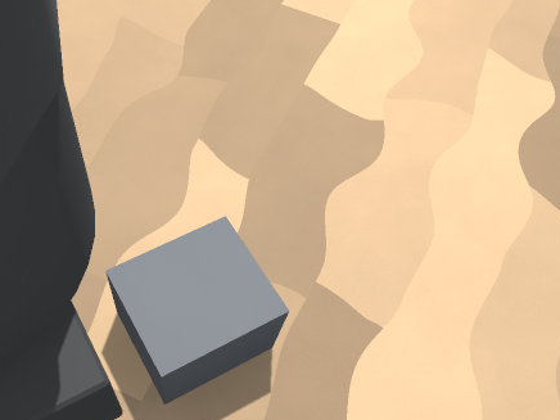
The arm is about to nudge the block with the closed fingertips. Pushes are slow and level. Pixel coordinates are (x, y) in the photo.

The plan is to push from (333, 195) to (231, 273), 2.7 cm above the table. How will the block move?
It slides along with almost no turn.
